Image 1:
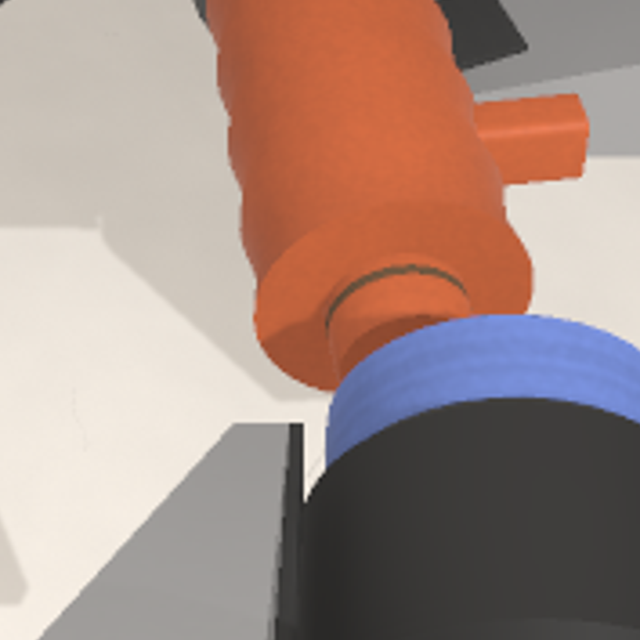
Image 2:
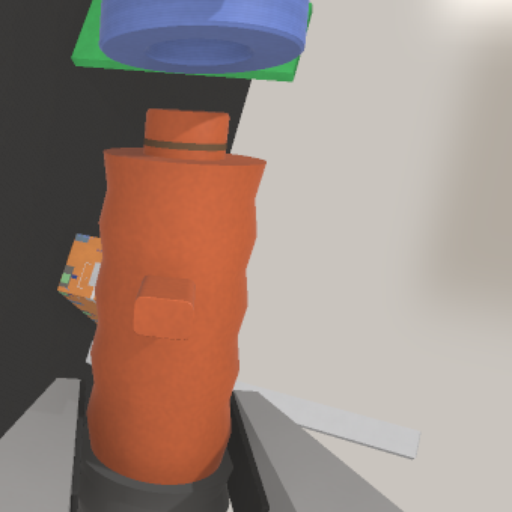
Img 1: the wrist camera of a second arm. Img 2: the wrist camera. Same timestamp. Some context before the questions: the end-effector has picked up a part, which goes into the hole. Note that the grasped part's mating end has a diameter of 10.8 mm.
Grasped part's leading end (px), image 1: (409,363)
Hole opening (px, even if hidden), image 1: (501,424)
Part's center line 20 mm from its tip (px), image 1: (363,177)
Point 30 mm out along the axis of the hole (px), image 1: (477,129)
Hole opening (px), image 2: (198,53)
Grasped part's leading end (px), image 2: (187,110)
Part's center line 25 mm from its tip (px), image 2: (170,292)
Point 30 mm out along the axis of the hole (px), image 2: (179,299)
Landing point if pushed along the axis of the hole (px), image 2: (191,64)
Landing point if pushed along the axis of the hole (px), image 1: (411,430)

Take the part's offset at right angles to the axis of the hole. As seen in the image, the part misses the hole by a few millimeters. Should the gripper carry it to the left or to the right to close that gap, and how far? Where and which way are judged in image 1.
To the right, 6.2 mm

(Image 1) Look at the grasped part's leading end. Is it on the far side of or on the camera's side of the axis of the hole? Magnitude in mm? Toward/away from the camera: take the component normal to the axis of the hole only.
0.4 mm to the far side

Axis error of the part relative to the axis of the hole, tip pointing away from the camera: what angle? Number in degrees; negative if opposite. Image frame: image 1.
-1

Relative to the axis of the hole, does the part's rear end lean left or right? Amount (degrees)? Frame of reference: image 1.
10° left
